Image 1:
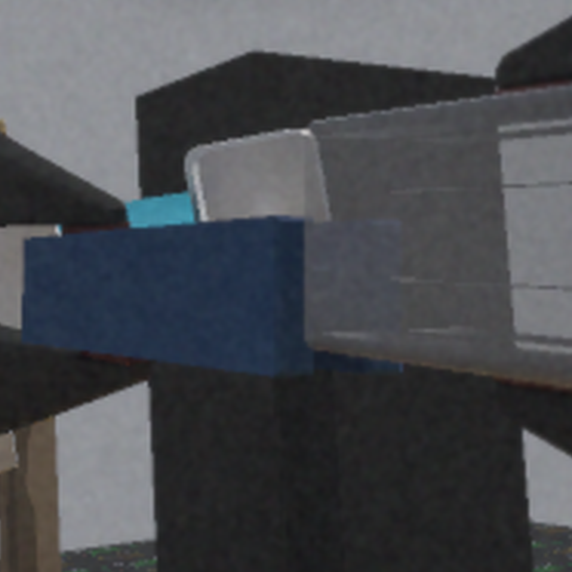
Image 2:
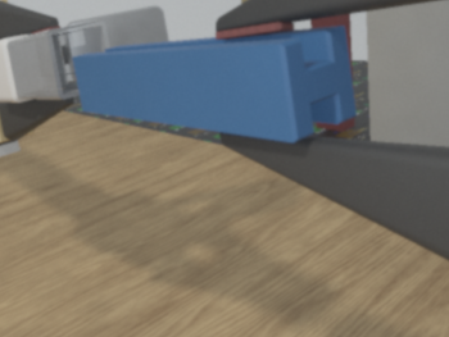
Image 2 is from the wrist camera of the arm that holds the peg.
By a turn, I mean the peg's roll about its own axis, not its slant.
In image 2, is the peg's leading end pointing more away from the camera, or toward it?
away
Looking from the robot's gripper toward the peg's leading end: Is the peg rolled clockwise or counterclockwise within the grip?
counterclockwise
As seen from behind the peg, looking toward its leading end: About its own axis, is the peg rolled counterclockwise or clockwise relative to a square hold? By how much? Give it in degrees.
counterclockwise, 12 deg
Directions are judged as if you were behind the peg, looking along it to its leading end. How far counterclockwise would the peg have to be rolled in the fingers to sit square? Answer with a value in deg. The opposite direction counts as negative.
-12
